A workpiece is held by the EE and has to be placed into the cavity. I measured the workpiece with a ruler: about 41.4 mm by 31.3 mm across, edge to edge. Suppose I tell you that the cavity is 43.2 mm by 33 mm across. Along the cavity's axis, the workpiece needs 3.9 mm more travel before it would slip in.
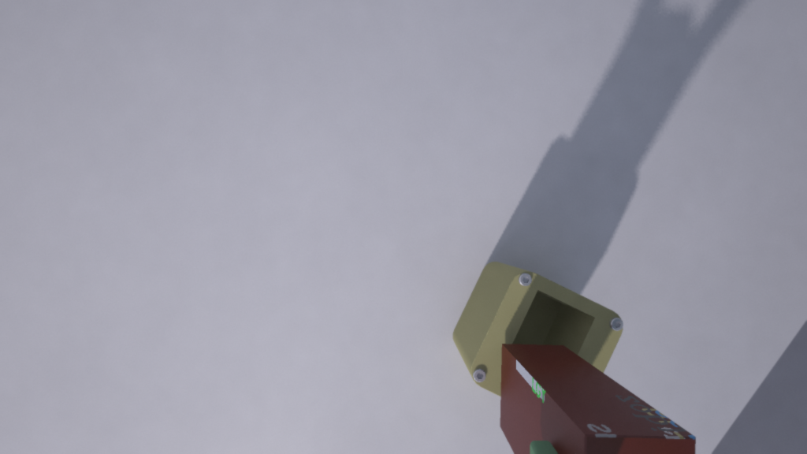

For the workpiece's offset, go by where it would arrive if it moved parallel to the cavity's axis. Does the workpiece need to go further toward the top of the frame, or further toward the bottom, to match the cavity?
Further toward the top
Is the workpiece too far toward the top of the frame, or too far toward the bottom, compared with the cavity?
Too far toward the bottom
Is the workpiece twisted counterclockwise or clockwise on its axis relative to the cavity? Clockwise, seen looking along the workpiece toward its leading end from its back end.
Counterclockwise
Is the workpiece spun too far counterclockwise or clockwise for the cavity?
Counterclockwise
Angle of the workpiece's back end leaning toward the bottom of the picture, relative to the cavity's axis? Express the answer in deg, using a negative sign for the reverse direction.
0
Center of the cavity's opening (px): (548, 341)
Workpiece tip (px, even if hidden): (531, 385)
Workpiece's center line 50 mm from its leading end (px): (579, 440)
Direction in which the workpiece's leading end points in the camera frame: [-0.01, 0.02, 1.00]
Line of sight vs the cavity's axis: 26 degrees
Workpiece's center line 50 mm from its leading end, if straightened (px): (579, 440)
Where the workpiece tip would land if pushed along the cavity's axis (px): (528, 382)
